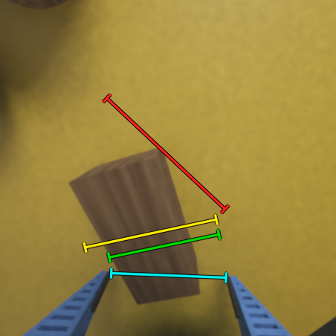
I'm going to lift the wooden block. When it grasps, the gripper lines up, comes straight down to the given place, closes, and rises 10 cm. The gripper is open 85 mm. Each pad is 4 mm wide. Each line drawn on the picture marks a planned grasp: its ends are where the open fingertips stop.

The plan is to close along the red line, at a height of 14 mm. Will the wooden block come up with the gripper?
No
